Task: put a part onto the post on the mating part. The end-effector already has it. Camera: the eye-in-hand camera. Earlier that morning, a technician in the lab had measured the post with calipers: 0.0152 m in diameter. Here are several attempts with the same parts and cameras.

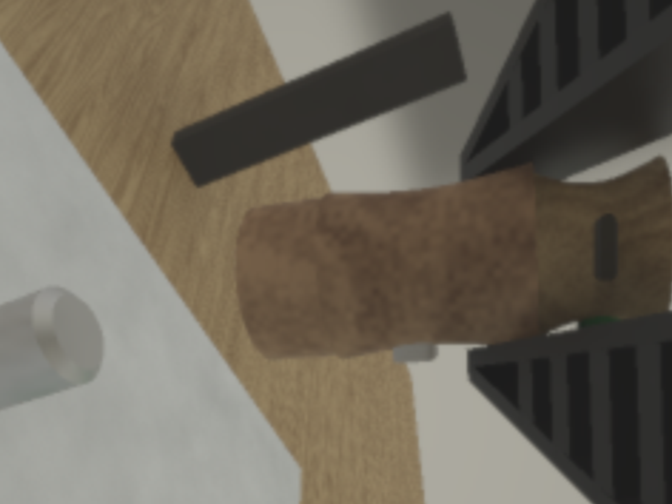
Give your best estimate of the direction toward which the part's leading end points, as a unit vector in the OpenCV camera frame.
[-0.95, 0.03, 0.32]

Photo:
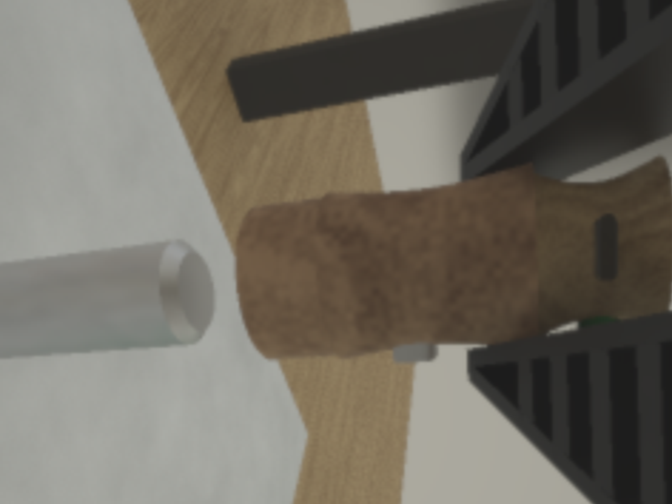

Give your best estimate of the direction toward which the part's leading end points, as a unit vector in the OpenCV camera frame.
[-0.95, 0.03, 0.32]

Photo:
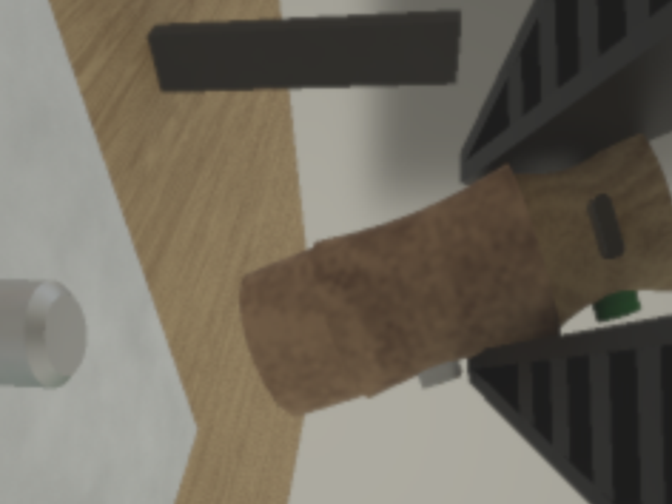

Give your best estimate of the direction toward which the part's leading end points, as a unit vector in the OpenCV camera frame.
[-0.90, 0.29, 0.31]

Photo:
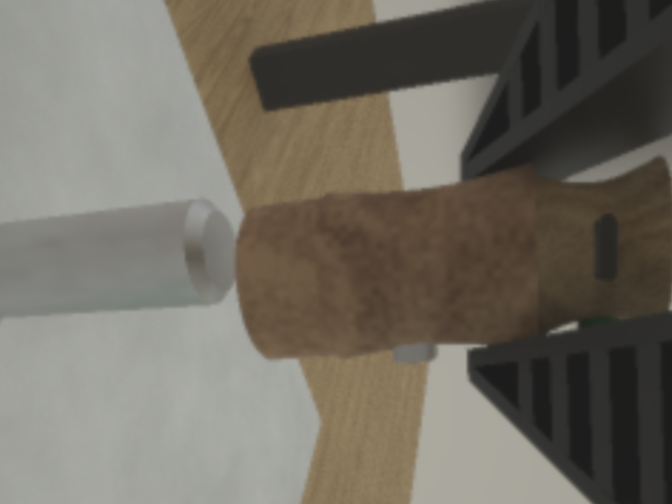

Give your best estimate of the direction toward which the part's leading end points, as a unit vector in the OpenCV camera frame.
[-0.95, 0.03, 0.32]

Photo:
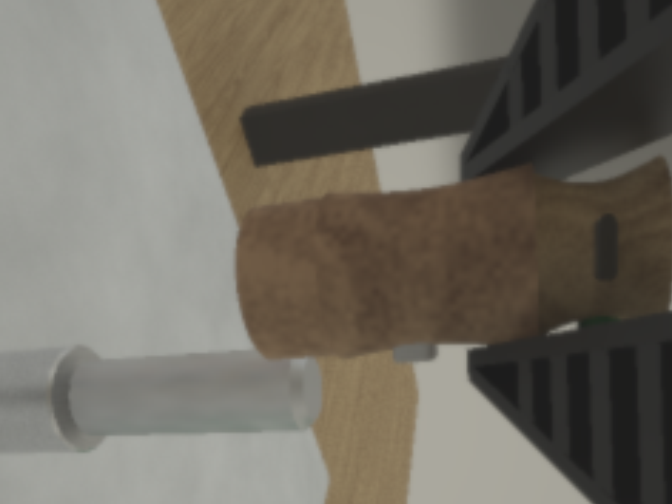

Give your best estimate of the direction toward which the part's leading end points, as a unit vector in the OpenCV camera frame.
[-0.95, 0.03, 0.32]
